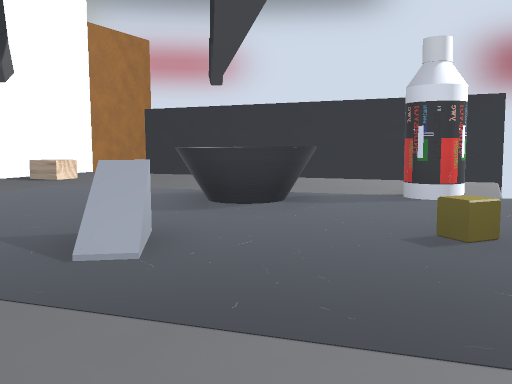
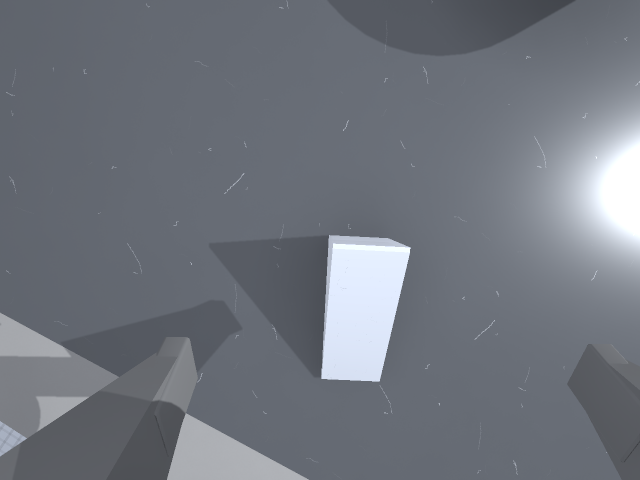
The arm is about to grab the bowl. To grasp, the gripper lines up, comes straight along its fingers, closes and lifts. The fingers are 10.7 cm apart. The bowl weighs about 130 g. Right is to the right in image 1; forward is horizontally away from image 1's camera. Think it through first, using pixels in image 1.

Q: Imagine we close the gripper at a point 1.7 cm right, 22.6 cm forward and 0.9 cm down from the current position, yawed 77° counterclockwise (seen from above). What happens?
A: Open fingertips: (184, 114) and (203, 120)
Their height above the table: 8.2 cm
Way in: clear.
Between the pads: nothing. They close 3.0 cm short of it.
Answer: The fingers miss it, and close on air.
